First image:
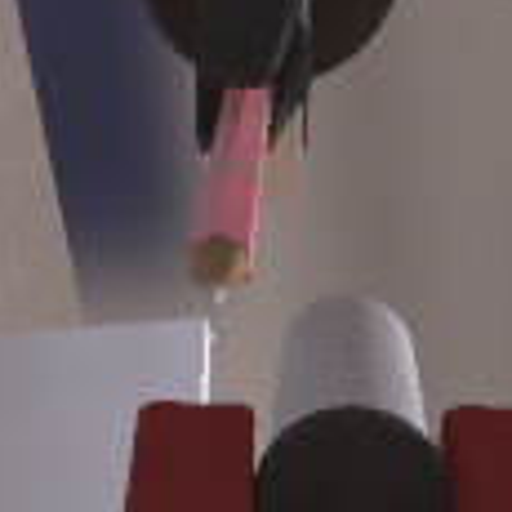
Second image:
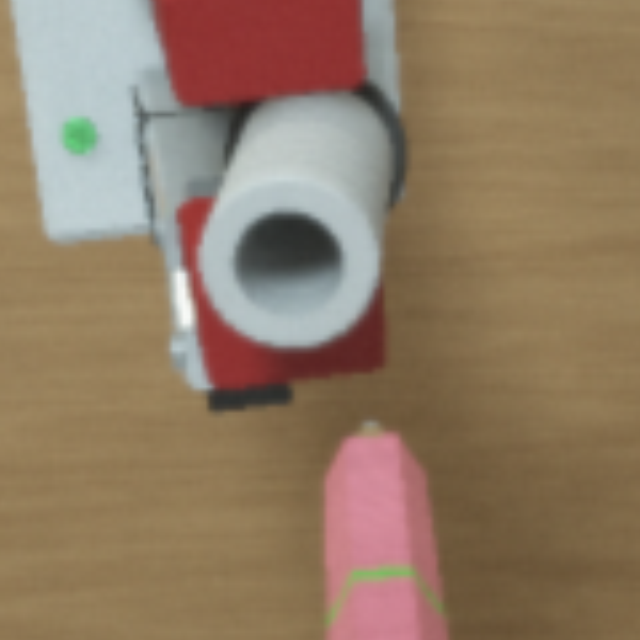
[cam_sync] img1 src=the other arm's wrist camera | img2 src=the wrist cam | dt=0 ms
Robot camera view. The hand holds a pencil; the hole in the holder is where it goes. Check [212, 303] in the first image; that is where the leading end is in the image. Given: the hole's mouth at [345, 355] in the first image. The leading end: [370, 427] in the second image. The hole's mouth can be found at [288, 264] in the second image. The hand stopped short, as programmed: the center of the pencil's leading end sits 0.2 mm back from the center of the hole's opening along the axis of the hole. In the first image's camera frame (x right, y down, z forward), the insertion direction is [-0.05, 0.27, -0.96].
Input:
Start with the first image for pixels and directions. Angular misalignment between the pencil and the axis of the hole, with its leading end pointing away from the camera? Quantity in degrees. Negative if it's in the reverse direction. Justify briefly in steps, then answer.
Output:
Leading end at [212, 303]
50 mm back along its center line: [236, 164]
If it were straight, that would be at [236, 188]
The difference has a component of 24.7 px towards the camera
At about 6.47 px/mm, that's 24.7 / 6.47 = 3.8 mm
Its rear end leans asin(3.8 / 50) = 4° that way, so its leading end points away from the camera
Final answer: 4
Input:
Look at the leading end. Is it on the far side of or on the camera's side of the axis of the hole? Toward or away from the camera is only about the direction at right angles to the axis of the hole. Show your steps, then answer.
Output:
The first image: leading end at [212, 303], hole at [345, 355]
The second image: leading end at [370, 427], hole at [288, 264]
Let g be the gap along the axis, d the offset away from the first image's camera, and s the offset to the right in the first image
s ≈ -15.8 mm
In the first image it looks 6.7 mm out along the axis: 0.38 g - 0.92 d - 0.12 s = 6.7
In the second image it looks 12.2 mm out along the axis: 0.31 g + 0.35 d - 0.88 s = 12.2
Solving: g = 0.3 mm, d = -5.1 mm
Final answer: Camera's side
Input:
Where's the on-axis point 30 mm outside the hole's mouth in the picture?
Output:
[341, 272]
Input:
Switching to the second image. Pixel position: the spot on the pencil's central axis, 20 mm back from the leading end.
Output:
[377, 516]
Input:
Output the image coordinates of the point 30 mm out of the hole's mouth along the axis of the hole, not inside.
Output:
[257, 386]
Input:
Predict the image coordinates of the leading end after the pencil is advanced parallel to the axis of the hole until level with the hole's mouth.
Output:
[370, 426]
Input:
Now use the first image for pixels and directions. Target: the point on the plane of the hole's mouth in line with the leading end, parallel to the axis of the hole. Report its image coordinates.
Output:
[211, 303]
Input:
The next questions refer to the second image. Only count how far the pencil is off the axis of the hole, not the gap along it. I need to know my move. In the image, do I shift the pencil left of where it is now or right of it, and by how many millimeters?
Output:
Left of it, 9.6 mm
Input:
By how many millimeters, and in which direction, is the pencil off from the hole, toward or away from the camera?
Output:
13.6 mm away from the camera
